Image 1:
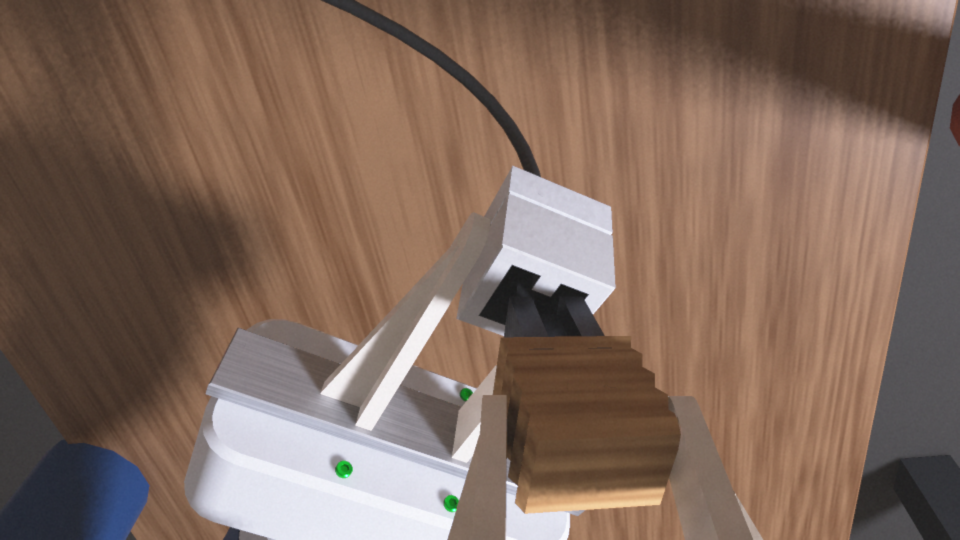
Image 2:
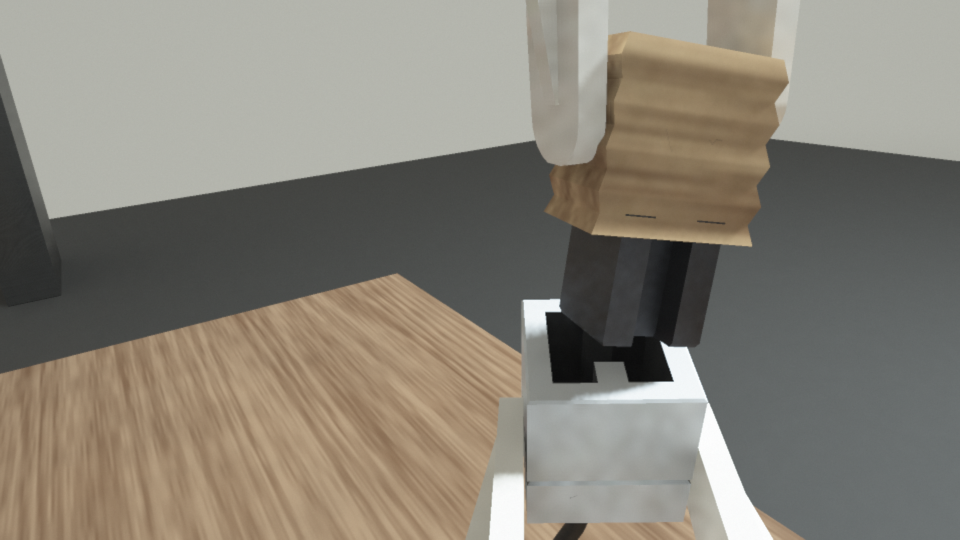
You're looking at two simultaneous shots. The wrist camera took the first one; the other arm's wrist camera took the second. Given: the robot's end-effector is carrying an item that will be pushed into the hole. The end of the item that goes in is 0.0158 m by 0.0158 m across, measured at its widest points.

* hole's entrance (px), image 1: [532, 305]
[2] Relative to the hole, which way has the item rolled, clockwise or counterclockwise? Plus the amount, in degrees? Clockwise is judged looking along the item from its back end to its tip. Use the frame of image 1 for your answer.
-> 16° counterclockwise
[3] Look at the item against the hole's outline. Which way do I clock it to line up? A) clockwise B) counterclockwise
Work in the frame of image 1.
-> A
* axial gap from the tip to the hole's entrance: 3.9 mm
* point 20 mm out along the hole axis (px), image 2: [613, 235]
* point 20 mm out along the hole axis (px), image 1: [526, 380]
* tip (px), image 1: [540, 326]
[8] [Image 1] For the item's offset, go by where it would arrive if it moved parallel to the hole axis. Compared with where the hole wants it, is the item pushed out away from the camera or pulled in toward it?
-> Pushed out
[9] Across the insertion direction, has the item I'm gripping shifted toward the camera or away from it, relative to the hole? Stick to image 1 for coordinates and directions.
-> It has shifted away from the camera.
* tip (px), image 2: [624, 328]
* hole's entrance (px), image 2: [604, 344]
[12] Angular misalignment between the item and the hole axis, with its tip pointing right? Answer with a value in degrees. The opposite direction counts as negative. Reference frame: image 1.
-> -16
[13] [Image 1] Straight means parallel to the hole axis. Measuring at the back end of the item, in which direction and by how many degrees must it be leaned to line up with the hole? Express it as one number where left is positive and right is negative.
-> +16°
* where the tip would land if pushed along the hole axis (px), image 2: [622, 348]
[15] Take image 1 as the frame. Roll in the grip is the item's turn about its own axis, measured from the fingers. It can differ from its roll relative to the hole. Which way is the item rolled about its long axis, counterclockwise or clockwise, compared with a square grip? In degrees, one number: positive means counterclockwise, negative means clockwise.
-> -7
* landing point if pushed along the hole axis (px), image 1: [541, 312]
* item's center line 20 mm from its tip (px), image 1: [565, 386]
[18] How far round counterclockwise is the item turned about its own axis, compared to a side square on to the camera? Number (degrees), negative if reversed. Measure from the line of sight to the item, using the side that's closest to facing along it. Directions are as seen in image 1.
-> -27
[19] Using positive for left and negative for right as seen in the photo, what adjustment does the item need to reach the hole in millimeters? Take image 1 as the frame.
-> +2.0 mm
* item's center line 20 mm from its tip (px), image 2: [648, 201]
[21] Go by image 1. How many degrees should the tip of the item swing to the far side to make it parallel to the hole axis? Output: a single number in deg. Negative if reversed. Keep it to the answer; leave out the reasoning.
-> -14
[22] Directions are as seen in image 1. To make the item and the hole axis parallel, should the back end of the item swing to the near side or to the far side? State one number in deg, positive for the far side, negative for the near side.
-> 14
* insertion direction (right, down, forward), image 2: [0.03, 0.85, 0.53]
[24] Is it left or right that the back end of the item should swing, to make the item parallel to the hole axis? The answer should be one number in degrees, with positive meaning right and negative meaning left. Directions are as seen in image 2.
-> -5
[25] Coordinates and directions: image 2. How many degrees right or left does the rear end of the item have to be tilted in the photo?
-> 5° left.
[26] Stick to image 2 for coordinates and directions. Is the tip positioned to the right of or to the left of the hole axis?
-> right
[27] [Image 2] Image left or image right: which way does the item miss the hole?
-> Image right
